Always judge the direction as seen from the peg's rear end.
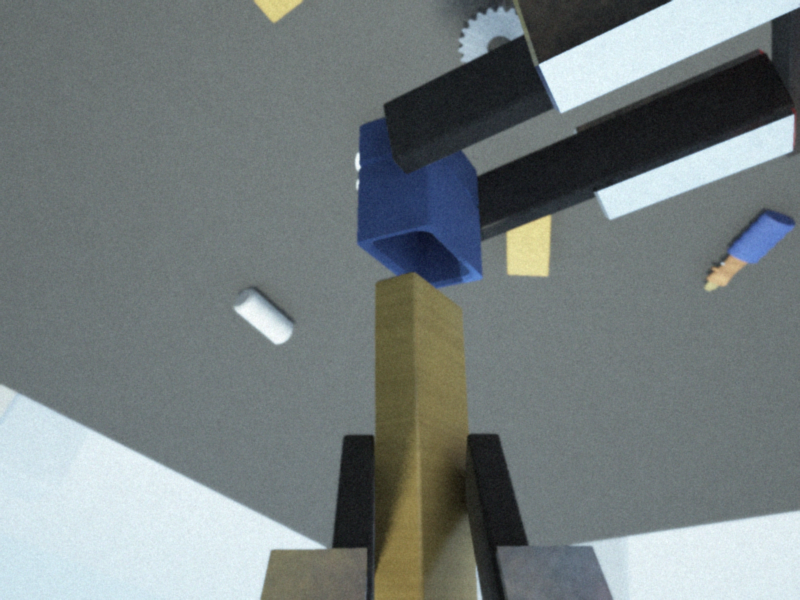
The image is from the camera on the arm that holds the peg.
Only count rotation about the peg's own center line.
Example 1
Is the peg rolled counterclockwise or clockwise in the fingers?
counterclockwise
